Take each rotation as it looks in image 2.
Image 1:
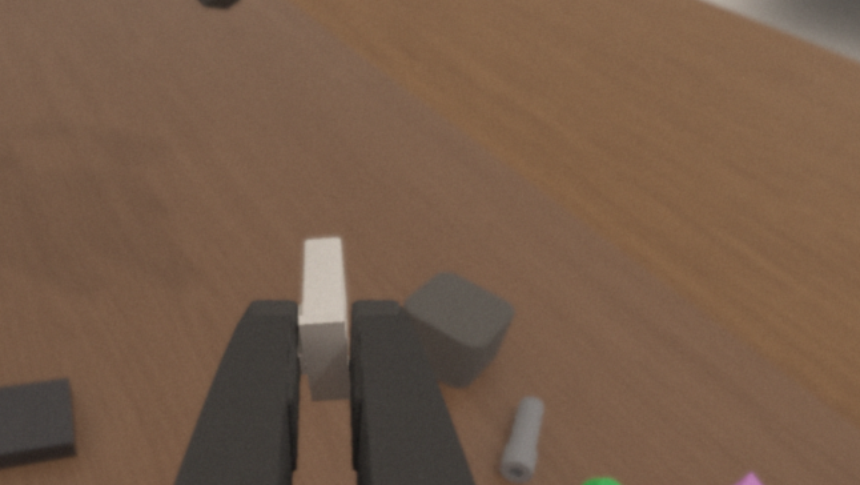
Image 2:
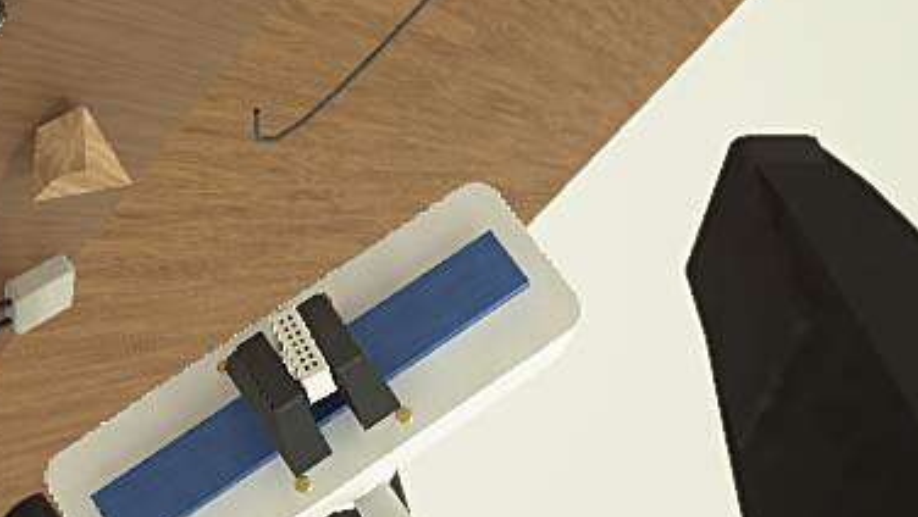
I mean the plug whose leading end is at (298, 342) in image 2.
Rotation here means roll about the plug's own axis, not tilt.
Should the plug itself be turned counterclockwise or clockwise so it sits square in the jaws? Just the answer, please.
Counterclockwise

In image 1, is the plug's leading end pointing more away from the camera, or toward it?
Away

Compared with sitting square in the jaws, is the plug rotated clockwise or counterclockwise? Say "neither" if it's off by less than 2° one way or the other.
Clockwise
